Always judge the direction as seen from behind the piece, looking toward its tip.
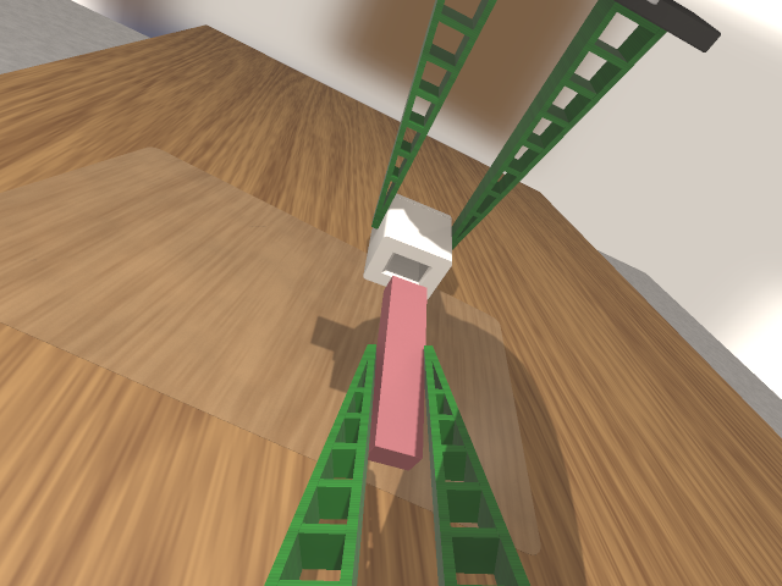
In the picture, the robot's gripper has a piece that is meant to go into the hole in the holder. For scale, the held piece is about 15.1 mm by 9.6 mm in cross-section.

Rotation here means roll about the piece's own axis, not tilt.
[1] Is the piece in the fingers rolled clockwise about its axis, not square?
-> Yes
